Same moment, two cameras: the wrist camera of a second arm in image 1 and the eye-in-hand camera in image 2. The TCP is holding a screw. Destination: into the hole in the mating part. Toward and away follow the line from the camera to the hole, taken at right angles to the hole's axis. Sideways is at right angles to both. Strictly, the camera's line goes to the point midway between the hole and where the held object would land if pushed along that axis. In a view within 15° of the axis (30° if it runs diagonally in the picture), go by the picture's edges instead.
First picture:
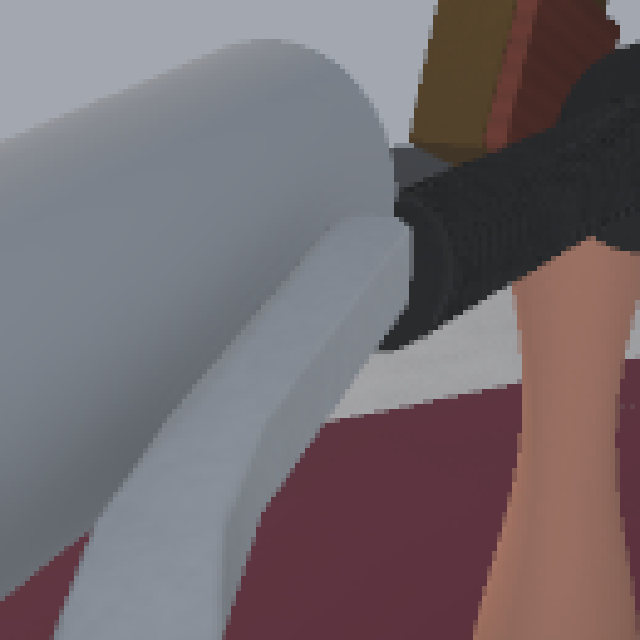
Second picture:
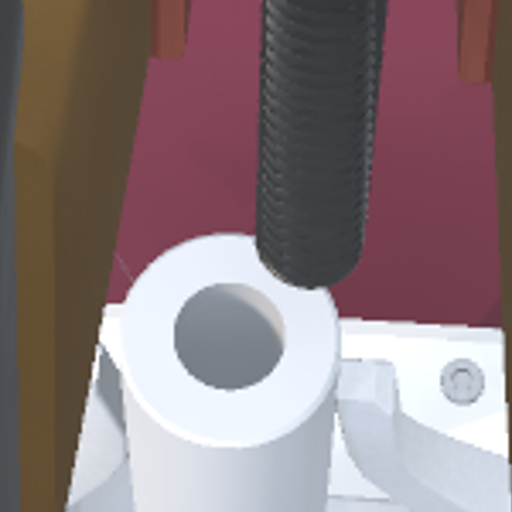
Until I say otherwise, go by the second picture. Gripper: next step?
Swing the screw's back end 7° toward the camera, pivoting on its tip. Move the screw 0.006 m left and 0.005 m toward the camera. Then push it straight in.
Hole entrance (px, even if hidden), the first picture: (258, 199)
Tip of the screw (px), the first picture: (385, 275)
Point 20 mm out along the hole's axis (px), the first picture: (416, 106)
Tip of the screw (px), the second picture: (309, 243)
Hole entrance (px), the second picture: (229, 335)
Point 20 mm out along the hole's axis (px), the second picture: (228, 215)
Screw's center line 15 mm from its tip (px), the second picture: (316, 126)
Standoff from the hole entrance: 0.006 m
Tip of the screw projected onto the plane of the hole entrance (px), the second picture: (307, 276)
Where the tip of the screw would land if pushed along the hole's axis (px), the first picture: (336, 312)
